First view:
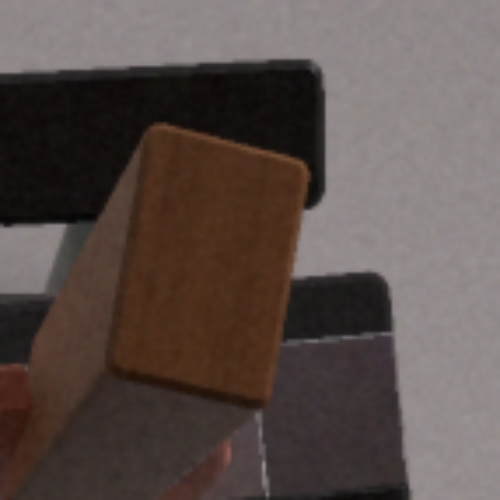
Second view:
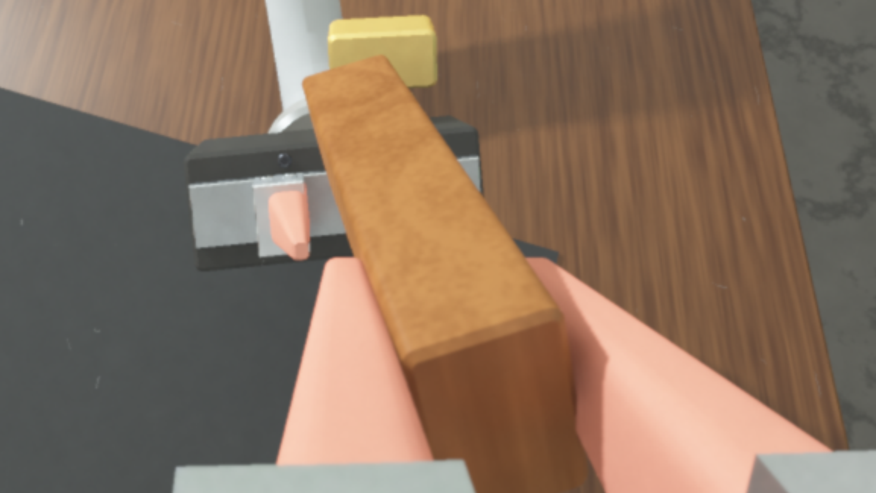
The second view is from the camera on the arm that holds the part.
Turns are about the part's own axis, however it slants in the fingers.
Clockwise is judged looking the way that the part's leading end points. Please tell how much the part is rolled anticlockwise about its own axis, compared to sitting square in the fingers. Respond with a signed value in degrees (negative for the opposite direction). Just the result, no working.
17
